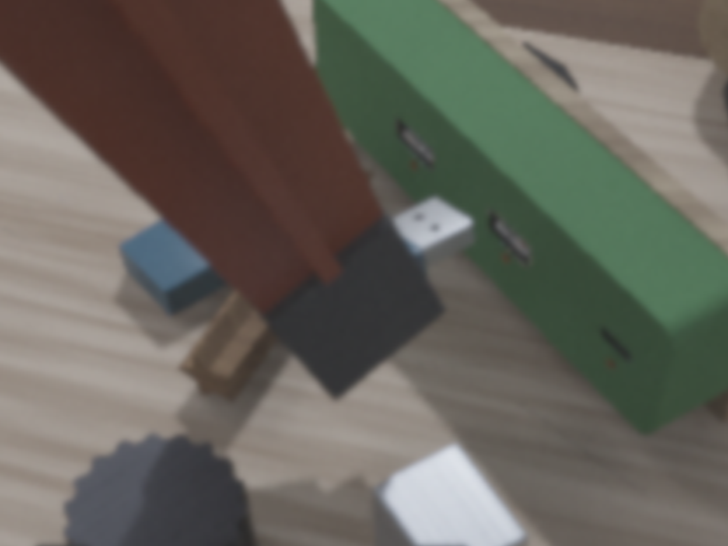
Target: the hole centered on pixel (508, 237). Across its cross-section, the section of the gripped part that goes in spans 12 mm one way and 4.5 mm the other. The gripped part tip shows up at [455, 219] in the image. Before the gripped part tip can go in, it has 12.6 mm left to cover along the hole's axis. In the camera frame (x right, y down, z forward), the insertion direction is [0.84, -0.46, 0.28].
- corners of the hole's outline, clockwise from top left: [489, 208], [530, 248], [528, 267], [488, 227]
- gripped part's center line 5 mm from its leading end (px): [432, 231]
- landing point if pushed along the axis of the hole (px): [512, 191]
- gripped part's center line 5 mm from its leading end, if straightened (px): [432, 231]

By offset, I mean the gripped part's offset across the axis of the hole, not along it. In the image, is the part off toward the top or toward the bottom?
Top

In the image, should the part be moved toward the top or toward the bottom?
Bottom

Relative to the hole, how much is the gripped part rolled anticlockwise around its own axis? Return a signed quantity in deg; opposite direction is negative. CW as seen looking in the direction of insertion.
+16.3

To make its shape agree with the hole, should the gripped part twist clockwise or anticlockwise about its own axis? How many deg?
16.3° clockwise

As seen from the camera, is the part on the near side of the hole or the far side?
near

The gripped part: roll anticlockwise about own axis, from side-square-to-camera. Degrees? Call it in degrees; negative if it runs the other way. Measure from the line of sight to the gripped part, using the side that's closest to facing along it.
-35.1

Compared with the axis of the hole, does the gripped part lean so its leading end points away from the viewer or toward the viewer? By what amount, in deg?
0.5° toward

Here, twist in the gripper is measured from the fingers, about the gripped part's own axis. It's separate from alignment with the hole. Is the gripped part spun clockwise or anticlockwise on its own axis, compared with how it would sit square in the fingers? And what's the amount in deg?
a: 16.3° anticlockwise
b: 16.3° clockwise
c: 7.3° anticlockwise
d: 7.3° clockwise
a
